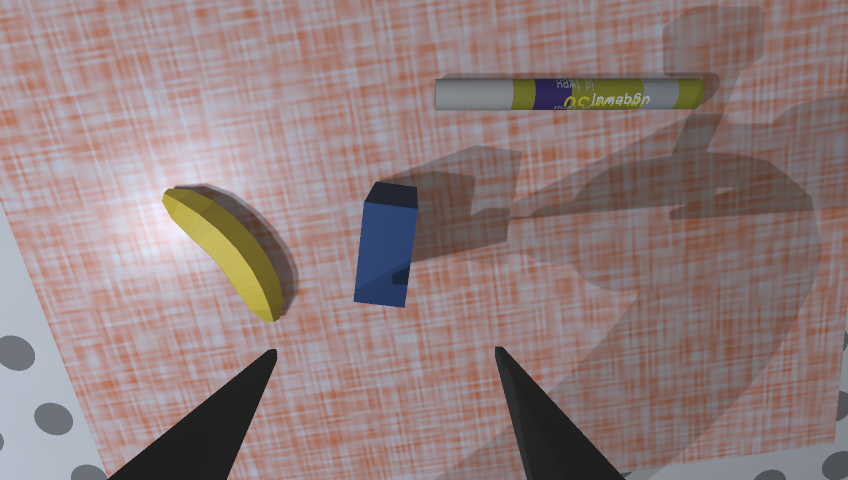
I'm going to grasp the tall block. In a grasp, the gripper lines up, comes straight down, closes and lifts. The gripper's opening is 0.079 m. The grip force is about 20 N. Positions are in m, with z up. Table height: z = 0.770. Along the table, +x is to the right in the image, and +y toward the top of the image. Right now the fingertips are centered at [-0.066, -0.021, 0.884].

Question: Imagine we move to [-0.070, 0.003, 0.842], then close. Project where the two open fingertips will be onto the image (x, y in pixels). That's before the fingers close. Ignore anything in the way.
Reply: [290, 255] and [472, 254]

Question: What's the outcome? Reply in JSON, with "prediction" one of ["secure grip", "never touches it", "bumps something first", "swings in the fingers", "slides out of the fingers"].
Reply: {"prediction": "never touches it"}
